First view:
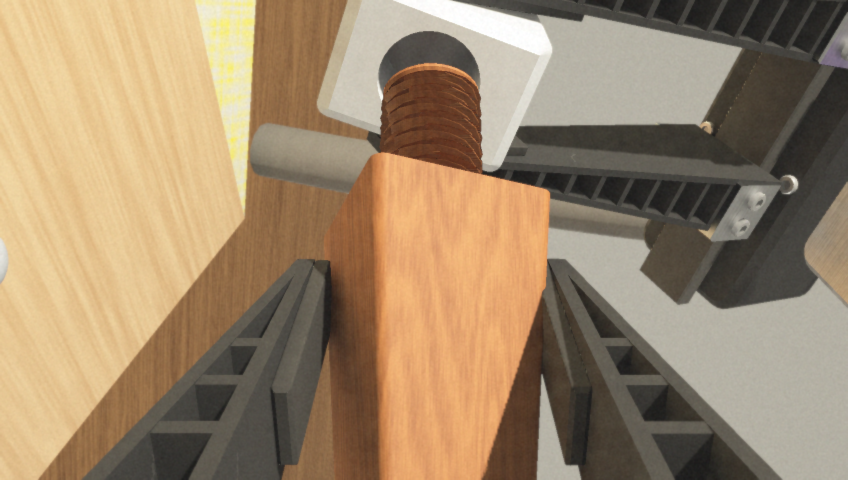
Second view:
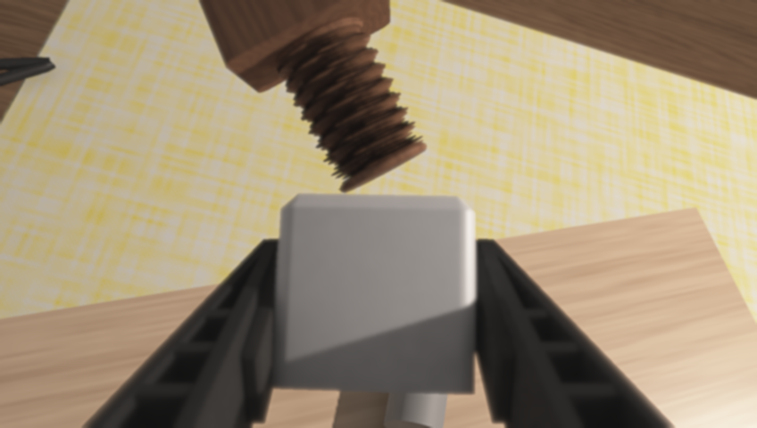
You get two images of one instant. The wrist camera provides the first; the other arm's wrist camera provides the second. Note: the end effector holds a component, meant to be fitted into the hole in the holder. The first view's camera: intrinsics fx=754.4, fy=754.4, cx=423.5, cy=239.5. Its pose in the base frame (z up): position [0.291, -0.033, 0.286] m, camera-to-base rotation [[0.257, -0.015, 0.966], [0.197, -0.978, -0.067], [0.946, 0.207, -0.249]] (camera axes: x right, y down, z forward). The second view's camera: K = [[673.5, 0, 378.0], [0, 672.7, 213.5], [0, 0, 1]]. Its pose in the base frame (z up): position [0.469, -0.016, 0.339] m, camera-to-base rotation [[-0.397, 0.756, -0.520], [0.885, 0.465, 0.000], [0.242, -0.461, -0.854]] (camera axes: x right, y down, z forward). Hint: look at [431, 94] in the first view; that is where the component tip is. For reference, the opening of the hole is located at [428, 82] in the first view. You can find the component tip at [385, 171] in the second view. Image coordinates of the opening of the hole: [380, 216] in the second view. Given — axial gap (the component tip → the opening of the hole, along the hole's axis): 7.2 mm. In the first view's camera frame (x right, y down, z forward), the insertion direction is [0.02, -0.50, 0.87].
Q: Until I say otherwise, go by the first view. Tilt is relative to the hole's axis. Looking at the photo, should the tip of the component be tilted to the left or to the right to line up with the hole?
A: To the right.

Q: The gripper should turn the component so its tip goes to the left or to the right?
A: So the tip goes to the right.

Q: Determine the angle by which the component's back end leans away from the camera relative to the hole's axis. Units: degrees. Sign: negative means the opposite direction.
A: 31

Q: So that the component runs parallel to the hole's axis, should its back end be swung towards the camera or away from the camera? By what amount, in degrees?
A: 31° towards

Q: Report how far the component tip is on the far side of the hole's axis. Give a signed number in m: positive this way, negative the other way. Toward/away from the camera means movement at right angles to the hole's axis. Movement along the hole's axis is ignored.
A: 0.000

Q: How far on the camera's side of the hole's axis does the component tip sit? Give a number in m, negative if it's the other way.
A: 0.000

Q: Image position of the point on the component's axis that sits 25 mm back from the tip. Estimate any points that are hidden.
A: [431, 230]

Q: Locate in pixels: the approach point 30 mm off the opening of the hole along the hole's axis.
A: [424, 153]

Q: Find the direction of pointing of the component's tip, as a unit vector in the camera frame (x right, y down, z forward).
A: [0.00, -0.88, 0.48]

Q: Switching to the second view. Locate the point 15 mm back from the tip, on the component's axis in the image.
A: [340, 87]

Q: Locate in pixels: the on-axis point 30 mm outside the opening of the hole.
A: [385, 37]

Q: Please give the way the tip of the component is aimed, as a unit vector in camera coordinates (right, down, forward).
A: [0.47, 0.88, 0.01]

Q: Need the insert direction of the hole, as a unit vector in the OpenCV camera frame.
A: [-0.03, 0.98, -0.19]

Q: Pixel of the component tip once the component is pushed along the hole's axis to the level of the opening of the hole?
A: [384, 216]

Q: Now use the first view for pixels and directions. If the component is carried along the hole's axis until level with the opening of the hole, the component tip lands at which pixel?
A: [431, 80]

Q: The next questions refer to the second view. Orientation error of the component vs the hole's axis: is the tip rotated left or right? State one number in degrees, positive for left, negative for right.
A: -29
